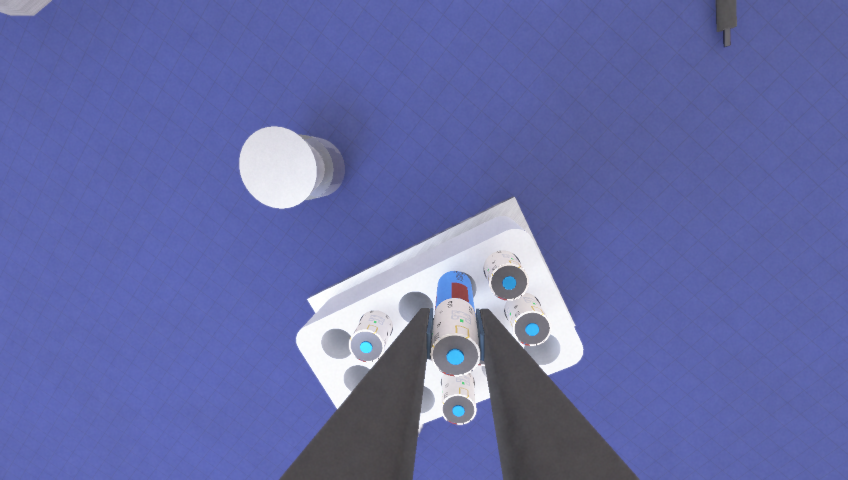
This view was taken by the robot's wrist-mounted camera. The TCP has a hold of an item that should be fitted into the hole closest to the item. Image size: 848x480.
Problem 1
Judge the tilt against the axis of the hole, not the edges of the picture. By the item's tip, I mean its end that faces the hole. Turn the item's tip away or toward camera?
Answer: away
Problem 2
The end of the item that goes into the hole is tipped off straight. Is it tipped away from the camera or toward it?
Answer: toward
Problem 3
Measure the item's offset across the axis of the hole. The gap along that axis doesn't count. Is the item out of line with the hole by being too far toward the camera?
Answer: Yes
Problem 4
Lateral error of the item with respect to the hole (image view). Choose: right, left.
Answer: Left
